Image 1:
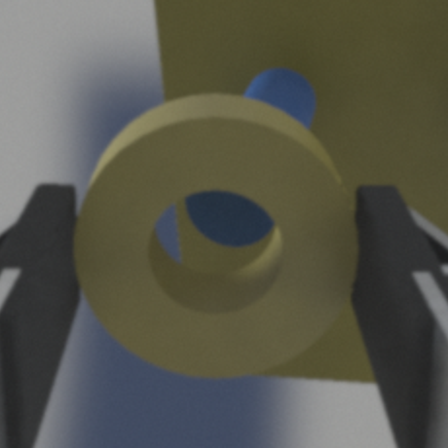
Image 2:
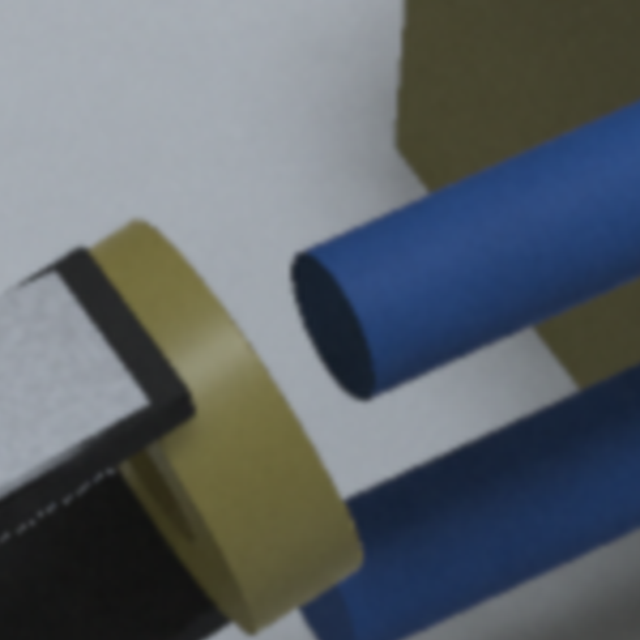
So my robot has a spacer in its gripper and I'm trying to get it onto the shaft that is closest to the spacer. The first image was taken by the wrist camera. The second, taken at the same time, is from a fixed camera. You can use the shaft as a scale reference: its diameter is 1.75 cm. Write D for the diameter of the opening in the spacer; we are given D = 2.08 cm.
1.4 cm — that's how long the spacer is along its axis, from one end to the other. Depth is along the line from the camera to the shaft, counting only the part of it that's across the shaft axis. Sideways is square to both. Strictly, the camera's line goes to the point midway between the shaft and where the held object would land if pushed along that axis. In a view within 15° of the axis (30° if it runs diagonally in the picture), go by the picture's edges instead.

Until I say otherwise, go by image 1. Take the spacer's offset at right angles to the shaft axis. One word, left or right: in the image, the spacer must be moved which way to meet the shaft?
right

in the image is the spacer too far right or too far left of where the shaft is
too far left

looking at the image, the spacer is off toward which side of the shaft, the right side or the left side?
the left side

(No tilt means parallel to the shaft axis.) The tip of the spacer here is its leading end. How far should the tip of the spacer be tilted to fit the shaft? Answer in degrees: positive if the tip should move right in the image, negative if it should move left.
+10.4°

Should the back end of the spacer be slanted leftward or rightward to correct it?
It should be slanted leftward.

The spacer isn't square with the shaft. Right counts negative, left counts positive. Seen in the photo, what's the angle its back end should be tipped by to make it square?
10.4°

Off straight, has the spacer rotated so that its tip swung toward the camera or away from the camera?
Away from the camera

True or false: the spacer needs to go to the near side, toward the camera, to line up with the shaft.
False
